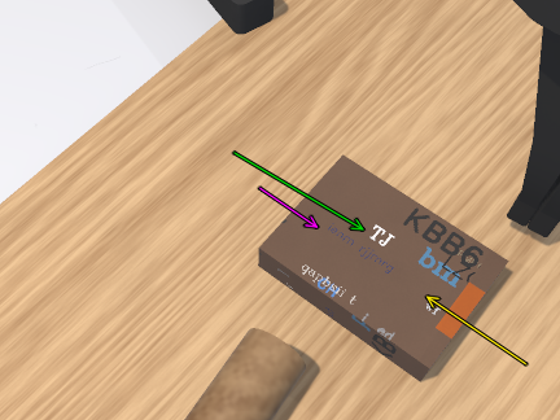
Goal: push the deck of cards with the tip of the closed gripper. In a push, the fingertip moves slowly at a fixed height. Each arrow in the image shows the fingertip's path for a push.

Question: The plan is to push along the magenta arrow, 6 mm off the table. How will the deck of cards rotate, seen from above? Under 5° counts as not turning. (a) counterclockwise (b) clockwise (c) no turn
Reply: c

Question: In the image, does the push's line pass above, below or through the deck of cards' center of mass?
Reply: Through it

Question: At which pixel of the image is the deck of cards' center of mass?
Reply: [380, 263]

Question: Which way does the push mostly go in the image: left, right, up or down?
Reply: right

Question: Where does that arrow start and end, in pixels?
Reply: From [259, 188] to [316, 226]
